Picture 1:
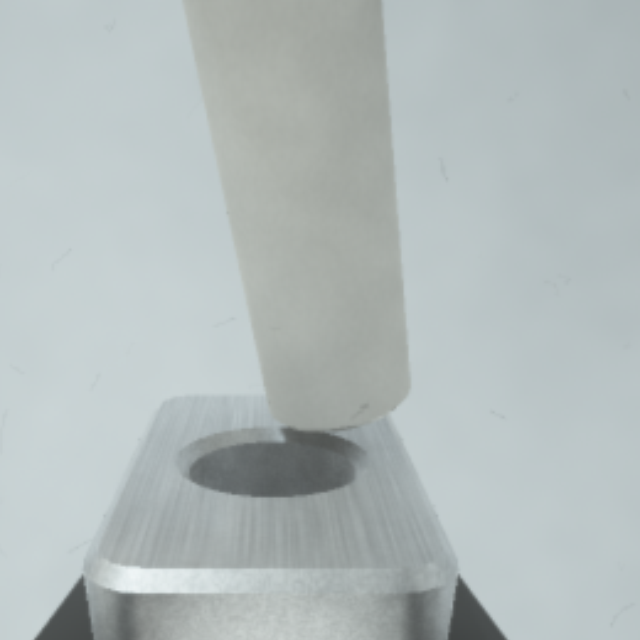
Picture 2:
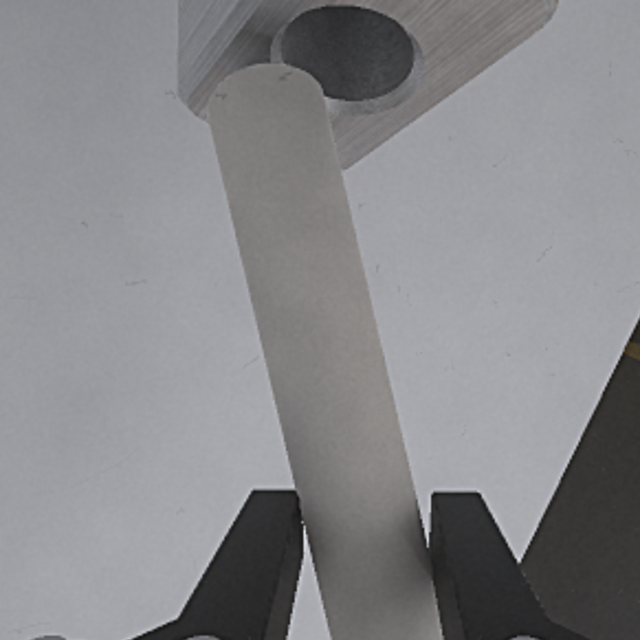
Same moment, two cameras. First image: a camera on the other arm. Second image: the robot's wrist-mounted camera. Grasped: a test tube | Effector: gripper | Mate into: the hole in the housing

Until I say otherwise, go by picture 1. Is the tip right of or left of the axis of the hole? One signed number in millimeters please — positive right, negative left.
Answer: 9
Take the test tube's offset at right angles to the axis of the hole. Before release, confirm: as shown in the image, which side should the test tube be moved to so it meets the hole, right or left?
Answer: Left
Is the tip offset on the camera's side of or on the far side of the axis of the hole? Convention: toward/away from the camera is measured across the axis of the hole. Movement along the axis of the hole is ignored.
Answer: Far side
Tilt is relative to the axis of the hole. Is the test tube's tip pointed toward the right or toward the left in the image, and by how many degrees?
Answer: Toward the right, 11°
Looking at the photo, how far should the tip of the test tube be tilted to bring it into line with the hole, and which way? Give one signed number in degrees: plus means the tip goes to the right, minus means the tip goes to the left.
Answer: -11°
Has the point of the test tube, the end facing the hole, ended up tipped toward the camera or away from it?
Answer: Away from it
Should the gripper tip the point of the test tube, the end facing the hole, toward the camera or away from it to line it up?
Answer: Toward the camera
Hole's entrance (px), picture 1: [272, 458]
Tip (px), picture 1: [339, 401]
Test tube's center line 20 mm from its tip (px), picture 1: [318, 253]
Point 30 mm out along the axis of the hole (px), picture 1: [272, 200]
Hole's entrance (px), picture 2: [347, 67]
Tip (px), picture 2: [264, 101]
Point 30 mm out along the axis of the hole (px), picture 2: [346, 246]
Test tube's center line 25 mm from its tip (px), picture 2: [298, 245]
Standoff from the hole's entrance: 4 mm
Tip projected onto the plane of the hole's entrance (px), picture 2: [265, 76]
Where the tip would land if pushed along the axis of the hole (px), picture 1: [338, 431]
